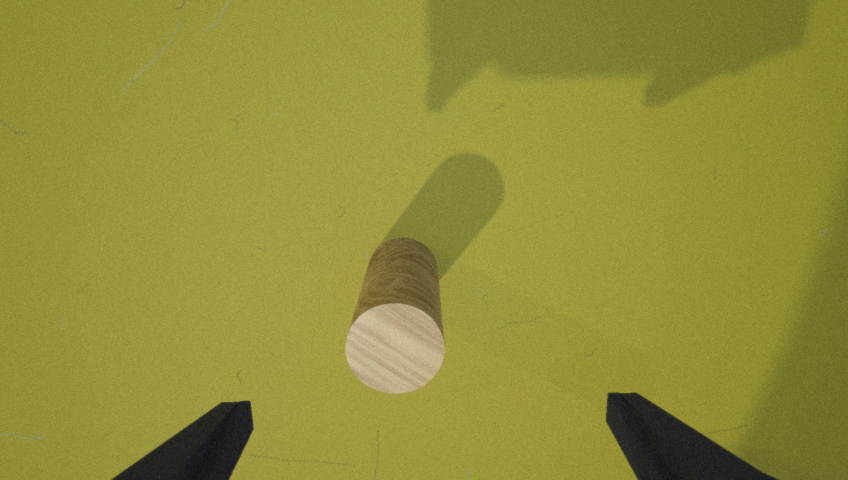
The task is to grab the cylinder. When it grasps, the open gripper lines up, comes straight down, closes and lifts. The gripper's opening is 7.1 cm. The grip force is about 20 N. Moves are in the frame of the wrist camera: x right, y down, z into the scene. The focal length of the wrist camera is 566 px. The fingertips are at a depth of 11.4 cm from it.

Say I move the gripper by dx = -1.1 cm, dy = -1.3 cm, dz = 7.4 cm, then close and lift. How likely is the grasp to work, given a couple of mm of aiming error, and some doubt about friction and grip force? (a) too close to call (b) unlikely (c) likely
c

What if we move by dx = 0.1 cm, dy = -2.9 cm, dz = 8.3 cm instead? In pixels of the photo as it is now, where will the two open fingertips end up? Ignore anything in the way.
(326, 256) and (531, 251)

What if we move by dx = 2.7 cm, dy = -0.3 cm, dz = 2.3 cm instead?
(393, 373) and (687, 367)

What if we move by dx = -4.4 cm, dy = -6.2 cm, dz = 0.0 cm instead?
(34, 104) and (386, 95)
